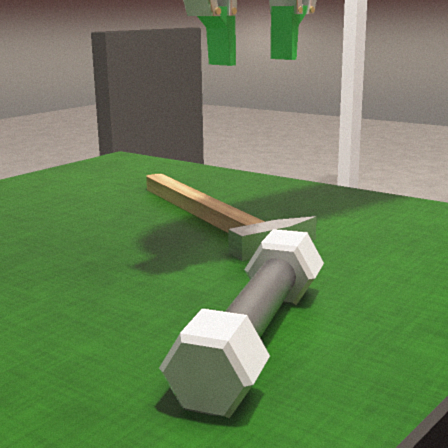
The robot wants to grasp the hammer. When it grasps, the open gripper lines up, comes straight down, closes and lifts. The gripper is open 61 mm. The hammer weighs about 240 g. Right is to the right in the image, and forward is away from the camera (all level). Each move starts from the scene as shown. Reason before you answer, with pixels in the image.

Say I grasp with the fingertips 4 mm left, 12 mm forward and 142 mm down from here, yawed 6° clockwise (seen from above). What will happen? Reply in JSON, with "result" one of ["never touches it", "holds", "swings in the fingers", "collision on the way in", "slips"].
Open fingertips: (219, 246) and (275, 230)
Their height above the table: 7 mm
Way in: clear.
The fingers overlap it by 14 mm from their tips.
Width at the pads: 47 mm
Once gripped, the pads press on it about 10° from head-on.
Weight: about 240 g
Center of mass: (256, 231), 8 mm horizontally from the middle of where it's gripped
The pads can hold that.
Answer: {"result": "holds"}

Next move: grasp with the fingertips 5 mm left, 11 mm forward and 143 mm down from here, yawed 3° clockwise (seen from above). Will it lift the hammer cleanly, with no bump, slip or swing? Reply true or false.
Open fingertips: (219, 249) and (273, 231)
Their height above the table: 5 mm
Way in: clear.
The fingers overlap it by 15 mm from their tips.
Width at the pads: 48 mm
Once gripped, the pads press on it about 10° from head-on.
Weight: about 240 g
Center of mass: (256, 231), 8 mm horizontally from the middle of where it's gripped
The pads can hold that.
Answer: true

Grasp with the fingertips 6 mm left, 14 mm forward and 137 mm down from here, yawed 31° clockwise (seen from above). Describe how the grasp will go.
Open fingertips: (209, 235) and (280, 228)
Their height above the table: 11 mm
Way in: a finger hits the hammer at (285, 221).
Answer: A finger hits the hammer on the way in.

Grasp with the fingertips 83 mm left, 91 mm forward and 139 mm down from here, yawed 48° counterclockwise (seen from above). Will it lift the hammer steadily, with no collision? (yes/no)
Open fingertips: (161, 199) and (159, 218)
Their height above the table: 9 mm
Way in: clear.
Between the pads: nothing. They close 9 mm to the side of it.
Answer: no

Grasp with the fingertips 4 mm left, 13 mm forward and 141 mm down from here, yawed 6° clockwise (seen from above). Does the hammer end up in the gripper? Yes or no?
Open fingertips: (220, 245) and (275, 229)
Their height above the table: 7 mm
Way in: clear.
The fingers overlap it by 13 mm from their tips.
Width at the pads: 47 mm
Once gripped, the pads press on it about 10° from head-on.
Weight: about 240 g
Center of mass: (256, 231), 8 mm horizontally from the middle of where it's gripped
The pads can hold that.
Answer: Yes
